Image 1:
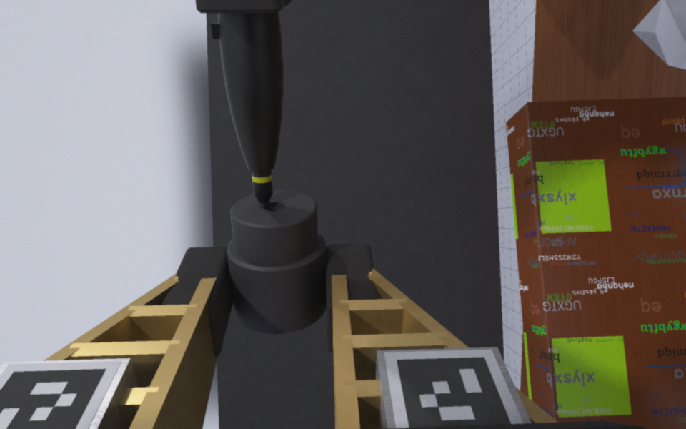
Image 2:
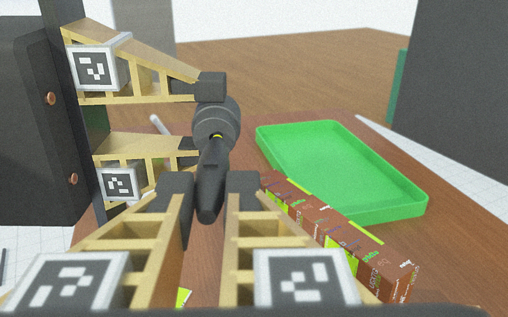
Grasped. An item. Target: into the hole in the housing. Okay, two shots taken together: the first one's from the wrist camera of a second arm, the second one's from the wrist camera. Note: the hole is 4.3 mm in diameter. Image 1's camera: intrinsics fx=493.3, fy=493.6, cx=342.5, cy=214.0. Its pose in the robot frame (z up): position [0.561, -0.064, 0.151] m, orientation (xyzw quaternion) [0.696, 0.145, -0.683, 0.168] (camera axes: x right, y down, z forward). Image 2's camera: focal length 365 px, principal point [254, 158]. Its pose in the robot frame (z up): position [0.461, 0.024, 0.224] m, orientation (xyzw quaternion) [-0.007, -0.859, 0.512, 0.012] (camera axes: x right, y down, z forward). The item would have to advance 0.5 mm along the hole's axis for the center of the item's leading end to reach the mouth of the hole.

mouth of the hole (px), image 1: [273, 206]
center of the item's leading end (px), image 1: [264, 201]
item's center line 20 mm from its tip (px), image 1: [255, 100]
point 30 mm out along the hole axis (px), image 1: [262, 47]
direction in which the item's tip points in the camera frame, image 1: [0.01, 0.90, 0.43]
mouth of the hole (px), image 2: [214, 138]
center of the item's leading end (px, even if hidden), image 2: [218, 133]
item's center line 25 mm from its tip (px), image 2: [213, 167]
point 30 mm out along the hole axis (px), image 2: [207, 180]
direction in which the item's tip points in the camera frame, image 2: [-0.03, -0.49, 0.87]
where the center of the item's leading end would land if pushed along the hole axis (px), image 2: [218, 133]
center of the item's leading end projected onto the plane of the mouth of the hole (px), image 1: [264, 203]
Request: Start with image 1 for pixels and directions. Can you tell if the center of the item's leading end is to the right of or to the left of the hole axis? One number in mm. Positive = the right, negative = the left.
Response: -1.9
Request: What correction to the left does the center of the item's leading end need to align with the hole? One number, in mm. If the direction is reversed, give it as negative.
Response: -1.9
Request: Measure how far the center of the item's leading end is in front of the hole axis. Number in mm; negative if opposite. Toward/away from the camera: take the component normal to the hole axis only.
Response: -1.8
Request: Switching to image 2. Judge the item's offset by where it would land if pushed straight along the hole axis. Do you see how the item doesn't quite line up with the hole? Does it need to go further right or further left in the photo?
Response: It needs to go further left.
